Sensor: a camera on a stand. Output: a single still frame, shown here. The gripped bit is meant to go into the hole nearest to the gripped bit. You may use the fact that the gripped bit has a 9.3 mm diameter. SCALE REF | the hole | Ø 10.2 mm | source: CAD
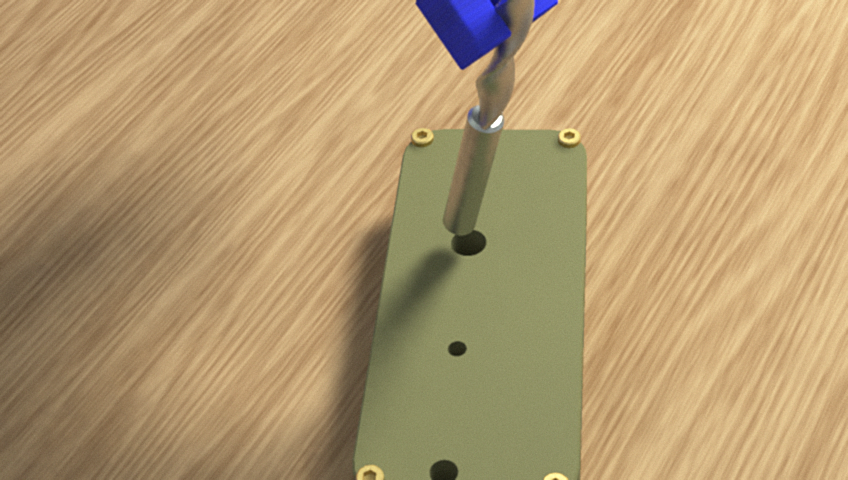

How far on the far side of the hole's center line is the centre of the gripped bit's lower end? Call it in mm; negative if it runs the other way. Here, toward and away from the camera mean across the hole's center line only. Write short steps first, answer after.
Lower end at (458, 223), hole at (468, 242)
Gap along the axis ≈ 9.4 mm
Pushed straight in, it lands at (461, 245)
Its miss has a component of 2.4 px to the near side
Scale that way ≈ 2.62 px/mm
Offset = 2.4 / 2.62 = 0.9 mm
=> -0.9
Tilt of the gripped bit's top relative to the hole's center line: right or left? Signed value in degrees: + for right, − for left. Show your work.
Lower end at (458, 223)
50 mm back along its center line: (489, 106)
If it were straight, that would be at (444, 87)
The difference has a component of 42.4 px right
At about 4.06 px/mm, that's 42.4 / 4.06 = 10.4 mm
Its top leans asin(10.4 / 50) = 12° that way, so its lower end points left
=> 12
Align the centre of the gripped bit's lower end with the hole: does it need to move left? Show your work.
Lower end at (458, 223), hole at (468, 242)
Gap along the axis ≈ 9.4 mm
Pushed straight in, it lands at (461, 245)
Its miss has a component of 7.9 px left
Scale that way ≈ 3.53 px/mm
Offset = 7.9 / 3.53 = 2.2 mm
=> No
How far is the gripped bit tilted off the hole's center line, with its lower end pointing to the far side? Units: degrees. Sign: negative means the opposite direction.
8
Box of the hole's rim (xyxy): [450, 229, 486, 256]
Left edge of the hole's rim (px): (450, 244)
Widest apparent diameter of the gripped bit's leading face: 27 px
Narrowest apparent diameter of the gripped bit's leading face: 21 px
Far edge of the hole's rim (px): (467, 229)
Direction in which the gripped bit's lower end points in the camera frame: [-0.12, 0.56, 0.82]
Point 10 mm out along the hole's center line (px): (466, 218)
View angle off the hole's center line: 42°
